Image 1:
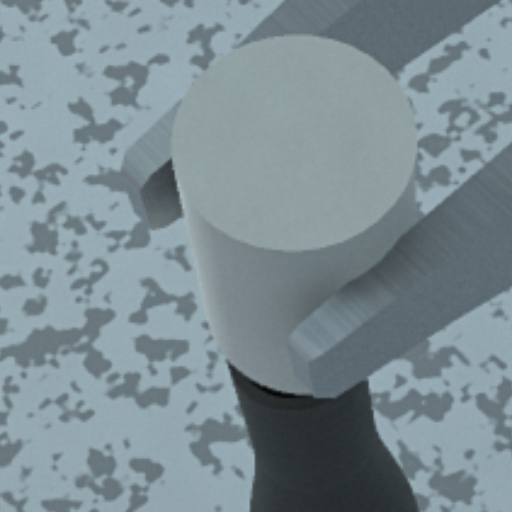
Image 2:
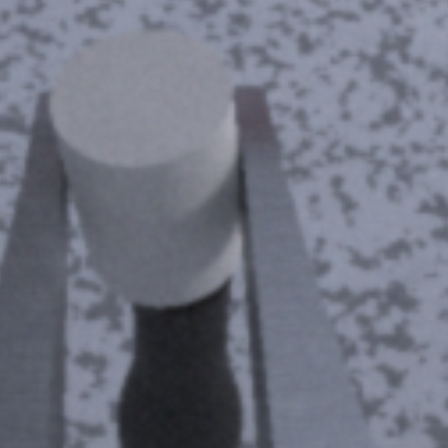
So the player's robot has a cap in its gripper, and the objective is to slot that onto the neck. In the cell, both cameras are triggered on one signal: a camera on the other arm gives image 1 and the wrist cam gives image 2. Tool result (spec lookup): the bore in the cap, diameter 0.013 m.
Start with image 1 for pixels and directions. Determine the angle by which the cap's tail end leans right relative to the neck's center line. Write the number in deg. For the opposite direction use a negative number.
3
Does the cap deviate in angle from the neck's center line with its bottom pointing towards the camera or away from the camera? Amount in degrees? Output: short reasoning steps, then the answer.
If it were straight, the cap would be seen about 31° from end-on
It's seen about 26° from end-on
Its tail end leans 31 - 26 = 5° towards the camera, so its bottom points away from the camera
=> Away, 5 degrees
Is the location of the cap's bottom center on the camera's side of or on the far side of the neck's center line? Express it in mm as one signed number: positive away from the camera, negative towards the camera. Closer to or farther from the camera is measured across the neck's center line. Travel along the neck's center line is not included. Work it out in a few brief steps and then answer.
Image 1: bottom at [309, 299], neck at [293, 348]
Image 2: bottom at [166, 241], neck at [181, 272]
Let g be the gap along the axis, d the offset away from image 1's camera, and s the offset to the right in image 1
s ≈ 2.3 mm
In image 1 it looks 3.7 mm out along the axis: 0.49 g + 0.87 d - 0.01 s = 3.7
In image 2 it looks 3.6 mm out along the axis: 0.54 g - 0.38 d - 0.75 s = 3.6
Solving: g = 9.2 mm, d = -0.9 mm
=> -0.9
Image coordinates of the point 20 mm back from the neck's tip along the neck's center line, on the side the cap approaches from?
[266, 230]
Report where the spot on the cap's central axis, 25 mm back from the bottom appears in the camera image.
[295, 148]
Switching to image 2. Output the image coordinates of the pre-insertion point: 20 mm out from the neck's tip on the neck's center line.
[181, 174]
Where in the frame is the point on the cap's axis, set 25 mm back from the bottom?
[141, 101]
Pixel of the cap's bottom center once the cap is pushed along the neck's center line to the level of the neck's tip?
[166, 283]
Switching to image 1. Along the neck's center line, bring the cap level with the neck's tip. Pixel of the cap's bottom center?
[320, 350]
